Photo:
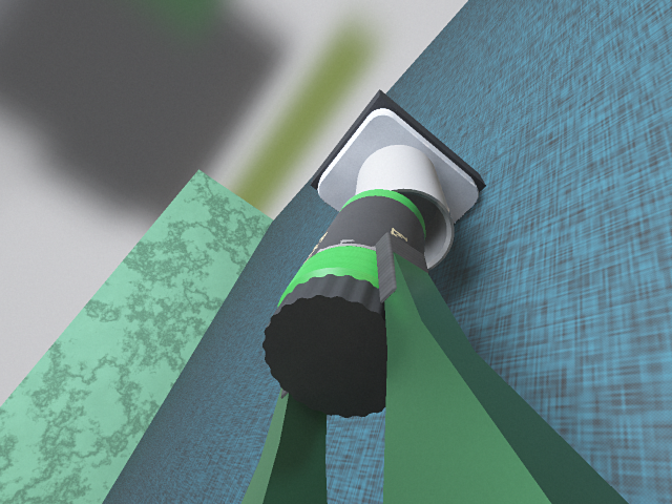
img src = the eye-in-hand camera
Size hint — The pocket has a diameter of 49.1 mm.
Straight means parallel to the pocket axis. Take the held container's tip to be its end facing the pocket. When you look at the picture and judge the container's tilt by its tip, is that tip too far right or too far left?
The tip is too far right.
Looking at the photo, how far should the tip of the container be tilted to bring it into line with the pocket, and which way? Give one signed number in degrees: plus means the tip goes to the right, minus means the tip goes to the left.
-7°
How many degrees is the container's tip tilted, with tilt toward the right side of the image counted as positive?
7°
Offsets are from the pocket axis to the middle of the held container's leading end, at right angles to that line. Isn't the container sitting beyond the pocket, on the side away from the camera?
No
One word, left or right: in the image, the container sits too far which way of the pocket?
left
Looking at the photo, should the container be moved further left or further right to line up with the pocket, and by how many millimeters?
Further right, 11.1 mm
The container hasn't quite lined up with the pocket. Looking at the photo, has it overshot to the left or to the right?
It has overshot to the left.
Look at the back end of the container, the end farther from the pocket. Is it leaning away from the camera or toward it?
Toward it
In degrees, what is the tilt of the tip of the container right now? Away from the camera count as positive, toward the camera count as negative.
+8°
